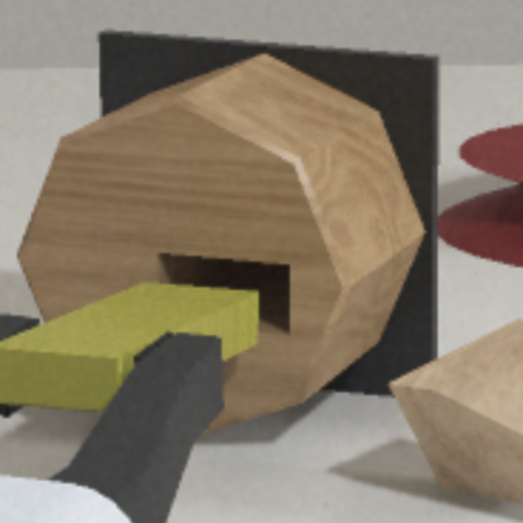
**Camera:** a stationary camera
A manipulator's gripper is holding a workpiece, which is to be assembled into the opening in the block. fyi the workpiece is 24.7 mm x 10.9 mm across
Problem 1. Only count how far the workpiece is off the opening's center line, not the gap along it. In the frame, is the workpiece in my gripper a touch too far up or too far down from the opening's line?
down

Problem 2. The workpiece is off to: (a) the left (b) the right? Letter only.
a

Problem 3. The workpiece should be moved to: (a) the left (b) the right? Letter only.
b

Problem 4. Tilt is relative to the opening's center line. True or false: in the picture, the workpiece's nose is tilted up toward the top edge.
False

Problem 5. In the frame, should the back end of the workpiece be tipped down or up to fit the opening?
down

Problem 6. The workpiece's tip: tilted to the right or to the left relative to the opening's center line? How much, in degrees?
3.2 degrees left

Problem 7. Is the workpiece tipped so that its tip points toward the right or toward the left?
Its tip points toward the left.

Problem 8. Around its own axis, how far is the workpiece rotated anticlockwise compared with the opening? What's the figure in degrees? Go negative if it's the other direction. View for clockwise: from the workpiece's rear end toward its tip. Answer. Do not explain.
0.0

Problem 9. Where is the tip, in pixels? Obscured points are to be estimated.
[201, 312]

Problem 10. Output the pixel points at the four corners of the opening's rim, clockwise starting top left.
[157, 252], [289, 264], [289, 334], [159, 322]

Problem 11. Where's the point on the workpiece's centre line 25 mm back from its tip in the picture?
[161, 331]

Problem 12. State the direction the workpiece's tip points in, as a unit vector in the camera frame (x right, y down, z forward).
[0.16, -0.19, 0.97]

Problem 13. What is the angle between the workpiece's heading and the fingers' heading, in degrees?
9.7

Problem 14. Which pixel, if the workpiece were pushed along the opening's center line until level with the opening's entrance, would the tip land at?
[211, 305]

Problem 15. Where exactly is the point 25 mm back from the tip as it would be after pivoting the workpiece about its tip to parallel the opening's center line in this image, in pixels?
[154, 343]
